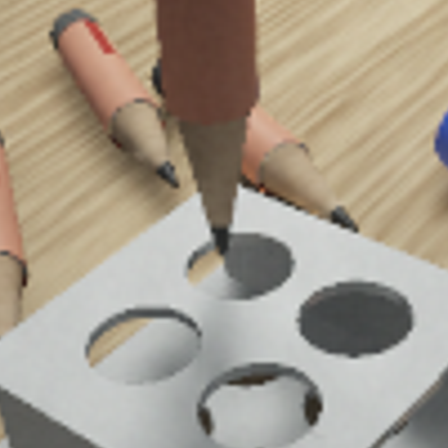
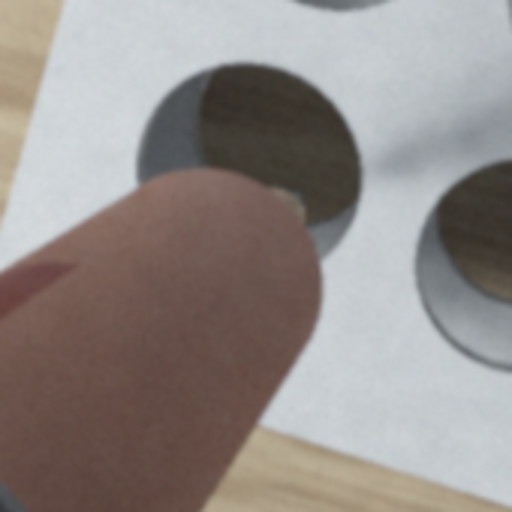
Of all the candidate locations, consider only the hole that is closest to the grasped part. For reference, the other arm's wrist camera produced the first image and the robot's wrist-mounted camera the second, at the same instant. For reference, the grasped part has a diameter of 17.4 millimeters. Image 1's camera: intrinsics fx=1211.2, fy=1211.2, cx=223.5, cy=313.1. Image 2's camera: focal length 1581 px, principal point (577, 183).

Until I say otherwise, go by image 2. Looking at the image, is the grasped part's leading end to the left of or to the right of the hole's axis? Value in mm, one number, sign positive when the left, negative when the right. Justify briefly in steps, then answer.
Leading end at (293, 199), hole at (249, 174)
Gap along the axis ≈ 6.7 mm
Pushed straight in, it lands at (305, 185)
Its miss has a component of 55.2 px to the right
Scale that way ≈ 10.01 px/mm
Offset = 55.2 / 10.01 = 5.5 mm
So: -5.5

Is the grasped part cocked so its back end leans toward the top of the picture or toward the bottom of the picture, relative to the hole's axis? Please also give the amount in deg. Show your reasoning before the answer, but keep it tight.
Leading end at (293, 199)
50 mm back along its center line: (156, 334)
If it were straight, that would be at (159, 368)
The difference has a component of 33.9 px toward the top of the picture
At about 14.77 px/mm, that's 33.9 / 14.77 = 2.3 mm
Its back end leans asin(2.3 / 50) = 3° that way, so its leading end points toward the bottom of the picture
So: Up, 3°

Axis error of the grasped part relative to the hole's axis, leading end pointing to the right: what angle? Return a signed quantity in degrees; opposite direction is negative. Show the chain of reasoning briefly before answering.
Leading end at (293, 199)
50 mm back along its center line: (156, 334)
If it were straight, that would be at (159, 368)
The difference has a component of 1.6 px to the left
At about 15.44 px/mm, that's 1.6 / 15.44 = 0.1 mm
Its back end leans asin(0.1 / 50) = 0° that way
So: 0

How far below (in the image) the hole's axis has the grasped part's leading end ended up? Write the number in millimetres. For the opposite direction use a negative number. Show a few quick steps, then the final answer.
Leading end at (293, 199), hole at (249, 174)
Gap along the axis ≈ 6.7 mm
Pushed straight in, it lands at (305, 185)
Its miss has a component of 10.3 px toward the bottom of the picture
Scale that way ≈ 9.8 px/mm
Offset = 10.3 / 9.8 = 1.1 mm
So: 1.1
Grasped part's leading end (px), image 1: (222, 255)
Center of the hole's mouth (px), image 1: (239, 265)
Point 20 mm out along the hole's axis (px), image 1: (231, 185)
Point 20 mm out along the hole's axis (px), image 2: (203, 221)
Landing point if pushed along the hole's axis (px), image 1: (225, 281)
